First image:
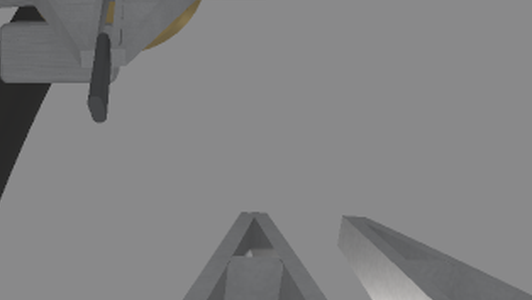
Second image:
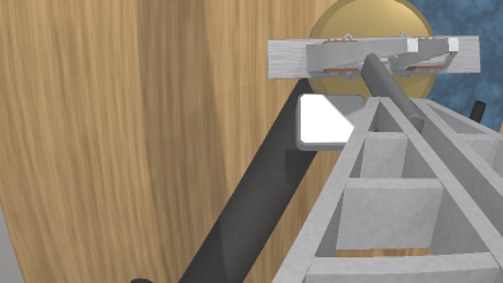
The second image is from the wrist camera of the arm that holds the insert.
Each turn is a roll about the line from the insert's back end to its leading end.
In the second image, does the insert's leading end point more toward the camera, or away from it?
Away

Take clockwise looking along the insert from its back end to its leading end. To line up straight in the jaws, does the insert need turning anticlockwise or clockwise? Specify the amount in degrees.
13 degrees anticlockwise

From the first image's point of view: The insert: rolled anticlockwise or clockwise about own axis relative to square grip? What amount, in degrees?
13 degrees anticlockwise

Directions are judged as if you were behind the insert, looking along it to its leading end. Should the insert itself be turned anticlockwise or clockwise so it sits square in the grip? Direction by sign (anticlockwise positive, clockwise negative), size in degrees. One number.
13
